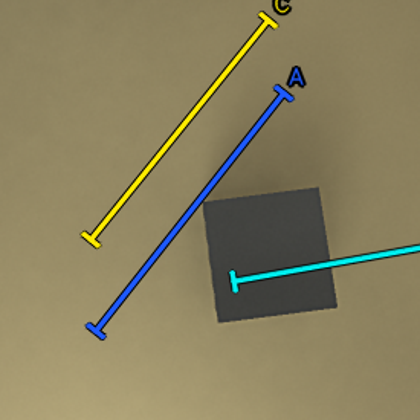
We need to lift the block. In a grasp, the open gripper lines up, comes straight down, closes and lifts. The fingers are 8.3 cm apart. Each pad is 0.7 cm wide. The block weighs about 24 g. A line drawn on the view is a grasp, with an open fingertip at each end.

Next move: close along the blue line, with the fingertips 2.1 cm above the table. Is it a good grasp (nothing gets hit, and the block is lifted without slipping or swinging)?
No
